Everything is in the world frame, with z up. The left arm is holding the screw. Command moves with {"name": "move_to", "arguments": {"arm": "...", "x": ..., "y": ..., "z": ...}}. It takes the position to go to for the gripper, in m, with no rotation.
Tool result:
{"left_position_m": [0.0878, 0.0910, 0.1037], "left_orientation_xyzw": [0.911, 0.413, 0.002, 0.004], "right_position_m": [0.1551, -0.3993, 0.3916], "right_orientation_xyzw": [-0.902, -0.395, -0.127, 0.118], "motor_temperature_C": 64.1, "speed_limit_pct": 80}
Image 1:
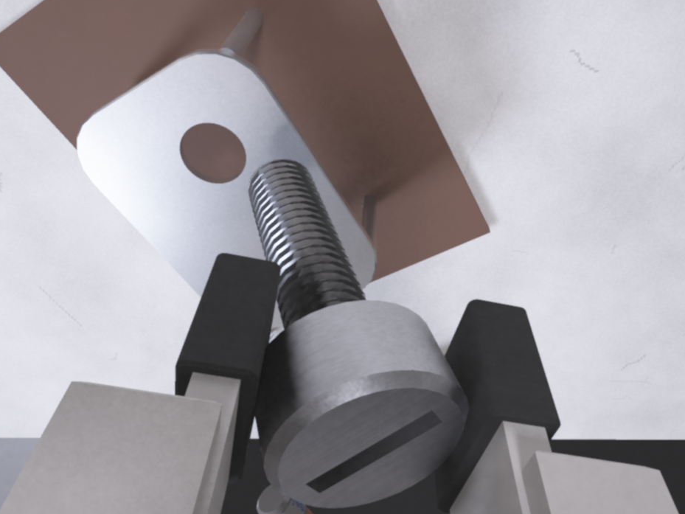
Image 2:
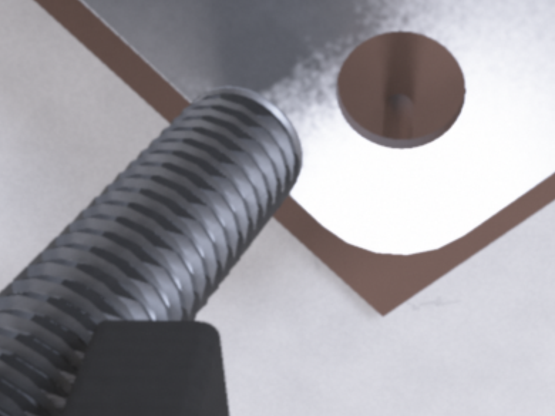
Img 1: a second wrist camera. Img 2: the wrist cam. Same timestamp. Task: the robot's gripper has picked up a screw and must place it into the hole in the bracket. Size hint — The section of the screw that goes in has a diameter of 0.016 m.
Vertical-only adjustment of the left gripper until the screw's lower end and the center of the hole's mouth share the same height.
{"name": "move_to", "arguments": {"arm": "left", "x": 0.0878, "y": 0.0910, "z": 0.0924}}

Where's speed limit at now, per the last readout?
80%

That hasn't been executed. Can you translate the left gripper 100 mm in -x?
{"name": "move_to", "arguments": {"arm": "left", "x": -0.0122, "y": 0.0910, "z": 0.1037}}
